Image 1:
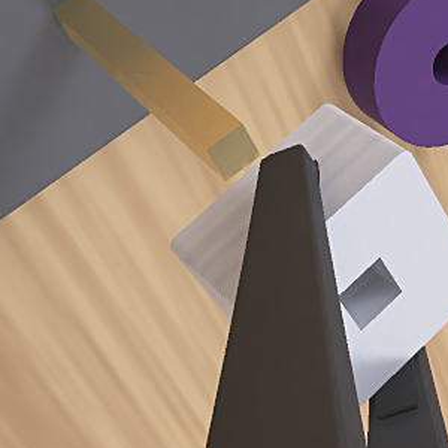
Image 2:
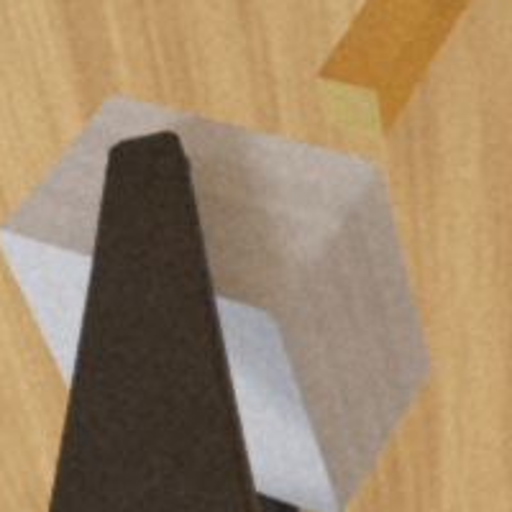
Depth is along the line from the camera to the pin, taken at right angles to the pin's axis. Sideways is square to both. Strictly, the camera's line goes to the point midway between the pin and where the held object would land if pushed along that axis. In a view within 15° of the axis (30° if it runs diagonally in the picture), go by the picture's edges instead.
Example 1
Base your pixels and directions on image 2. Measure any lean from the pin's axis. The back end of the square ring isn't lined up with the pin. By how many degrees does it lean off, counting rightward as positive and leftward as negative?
-3°
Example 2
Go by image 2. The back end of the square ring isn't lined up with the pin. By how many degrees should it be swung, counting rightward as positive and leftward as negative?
+3°
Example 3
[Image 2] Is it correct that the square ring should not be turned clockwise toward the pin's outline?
No
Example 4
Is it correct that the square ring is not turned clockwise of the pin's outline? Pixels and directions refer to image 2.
Yes
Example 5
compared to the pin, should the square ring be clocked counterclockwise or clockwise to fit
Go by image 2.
clockwise
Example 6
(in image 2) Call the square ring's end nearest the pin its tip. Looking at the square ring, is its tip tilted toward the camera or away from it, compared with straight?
toward
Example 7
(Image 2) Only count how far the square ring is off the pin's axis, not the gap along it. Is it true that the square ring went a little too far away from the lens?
No
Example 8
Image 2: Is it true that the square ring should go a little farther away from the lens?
Yes
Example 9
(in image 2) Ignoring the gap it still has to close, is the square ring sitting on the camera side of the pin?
Yes
